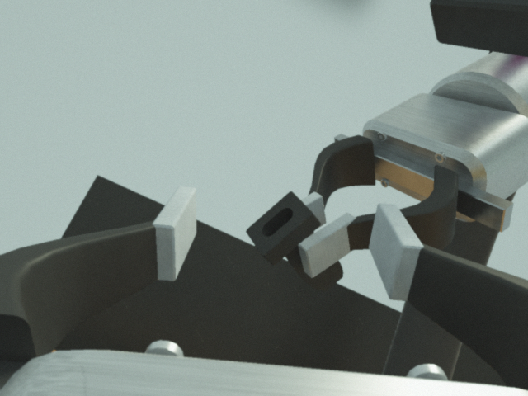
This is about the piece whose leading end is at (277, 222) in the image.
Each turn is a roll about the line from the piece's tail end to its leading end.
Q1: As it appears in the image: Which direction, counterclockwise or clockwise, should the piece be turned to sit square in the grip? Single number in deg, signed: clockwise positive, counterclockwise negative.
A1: -8

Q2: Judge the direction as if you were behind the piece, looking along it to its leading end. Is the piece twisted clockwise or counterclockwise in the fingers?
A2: Counterclockwise

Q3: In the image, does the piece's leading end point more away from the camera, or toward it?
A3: Toward

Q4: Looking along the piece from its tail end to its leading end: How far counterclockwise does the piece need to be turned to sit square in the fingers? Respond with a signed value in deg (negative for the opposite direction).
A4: -8
